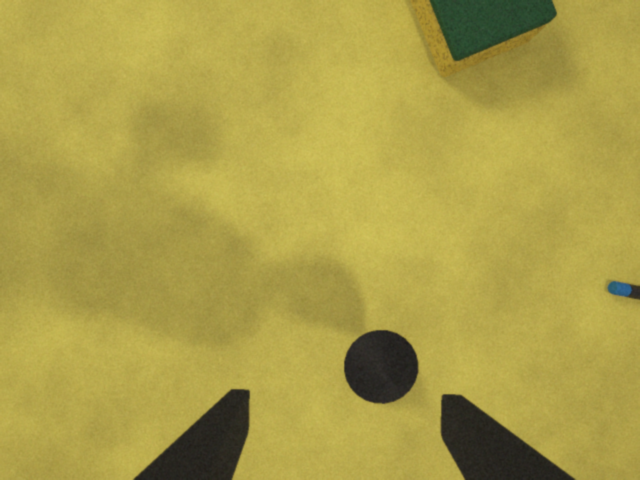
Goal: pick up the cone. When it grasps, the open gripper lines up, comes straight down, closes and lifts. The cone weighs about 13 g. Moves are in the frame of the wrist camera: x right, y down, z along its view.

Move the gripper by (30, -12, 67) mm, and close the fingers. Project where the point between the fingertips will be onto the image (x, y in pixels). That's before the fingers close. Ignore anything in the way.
(389, 329)

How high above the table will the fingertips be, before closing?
16 mm

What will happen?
The fingers miss it, and close on air.

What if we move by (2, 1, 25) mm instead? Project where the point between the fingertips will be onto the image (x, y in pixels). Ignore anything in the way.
(345, 383)

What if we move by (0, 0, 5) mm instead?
(344, 404)

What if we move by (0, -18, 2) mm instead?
(344, 359)

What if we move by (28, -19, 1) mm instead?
(419, 357)
